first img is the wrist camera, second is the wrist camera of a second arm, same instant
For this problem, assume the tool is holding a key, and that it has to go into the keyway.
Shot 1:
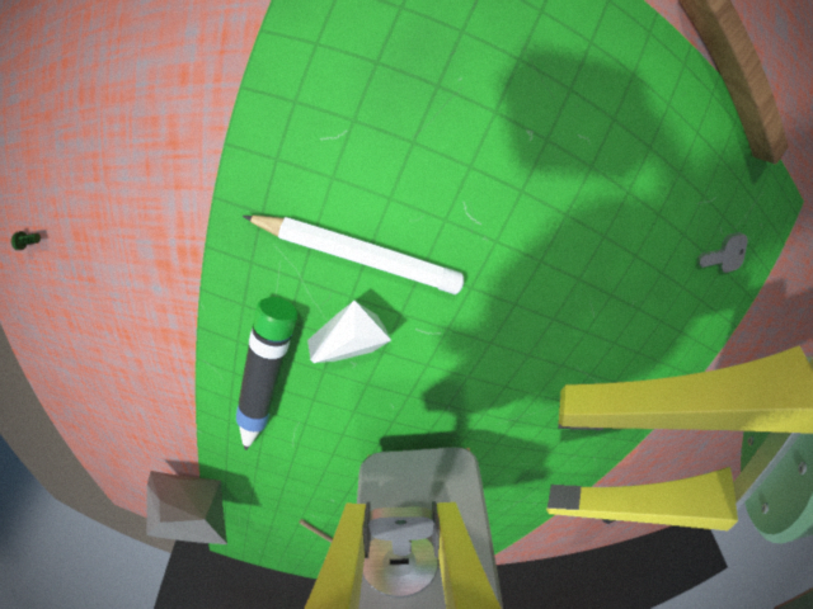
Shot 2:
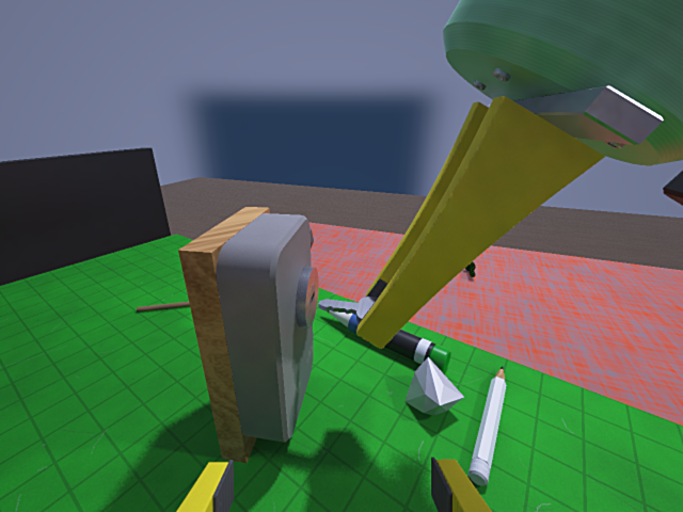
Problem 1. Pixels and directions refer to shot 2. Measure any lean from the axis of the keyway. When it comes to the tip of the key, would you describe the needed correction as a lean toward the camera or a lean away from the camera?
Toward
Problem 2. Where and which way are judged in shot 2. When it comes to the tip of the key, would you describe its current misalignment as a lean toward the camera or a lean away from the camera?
Away
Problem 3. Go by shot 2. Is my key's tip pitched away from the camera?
Yes.
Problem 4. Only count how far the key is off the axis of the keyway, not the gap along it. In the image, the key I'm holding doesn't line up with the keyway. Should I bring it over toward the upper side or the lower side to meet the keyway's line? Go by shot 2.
upper
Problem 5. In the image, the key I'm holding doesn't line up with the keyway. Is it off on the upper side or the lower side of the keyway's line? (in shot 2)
lower
